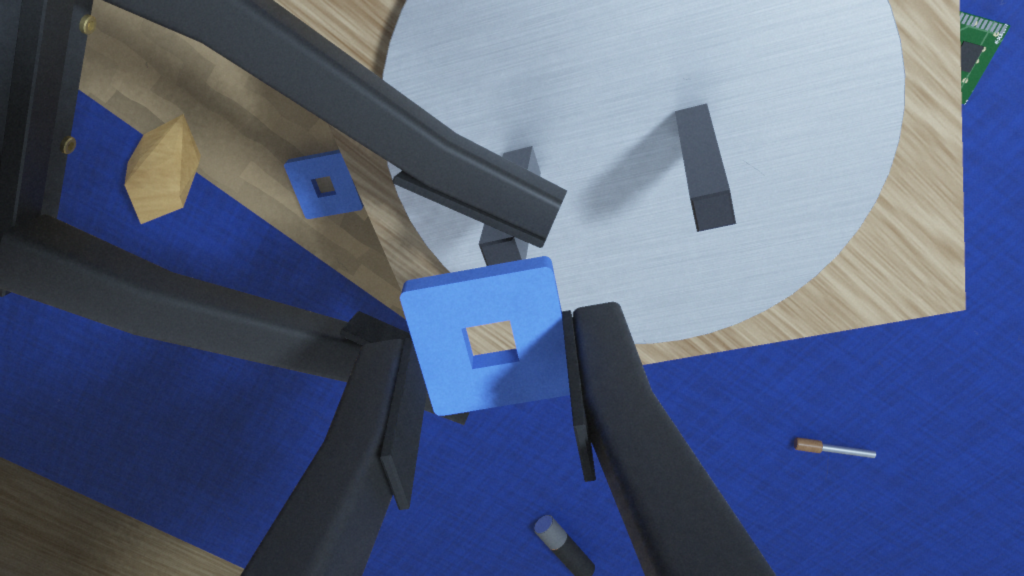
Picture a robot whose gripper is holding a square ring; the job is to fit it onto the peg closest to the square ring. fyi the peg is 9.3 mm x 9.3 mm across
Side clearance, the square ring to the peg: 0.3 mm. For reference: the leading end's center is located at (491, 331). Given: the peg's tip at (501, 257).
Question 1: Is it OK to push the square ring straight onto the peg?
Not yet. Tilt the square ring's rear end 5° to the left and 6° away from the viewer, pivoting on its leading end. Turn it 5° anticlockwise, as seen from its rear end. Shift the square ring 1 mm to the left and 5 mm away from the viewer. Then slide it straight on.
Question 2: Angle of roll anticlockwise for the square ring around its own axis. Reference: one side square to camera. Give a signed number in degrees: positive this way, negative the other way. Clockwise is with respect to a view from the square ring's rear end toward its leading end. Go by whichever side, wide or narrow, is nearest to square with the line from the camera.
15
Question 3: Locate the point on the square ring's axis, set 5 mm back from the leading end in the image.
(490, 344)
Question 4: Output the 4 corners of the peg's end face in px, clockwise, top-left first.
(481, 247), (511, 240), (521, 267), (491, 273)
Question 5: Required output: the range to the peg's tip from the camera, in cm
20.5 cm
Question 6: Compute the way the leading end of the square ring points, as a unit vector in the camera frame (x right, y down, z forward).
[0.00, -0.47, 0.88]
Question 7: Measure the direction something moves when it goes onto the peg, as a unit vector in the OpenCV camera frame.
[0.10, -0.54, 0.83]
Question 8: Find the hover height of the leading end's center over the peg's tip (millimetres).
38
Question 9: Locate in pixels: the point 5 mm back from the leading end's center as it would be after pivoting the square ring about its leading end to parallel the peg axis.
(488, 346)
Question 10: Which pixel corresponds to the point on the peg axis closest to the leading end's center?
(480, 350)
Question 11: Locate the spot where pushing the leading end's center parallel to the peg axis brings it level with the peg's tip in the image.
(510, 240)
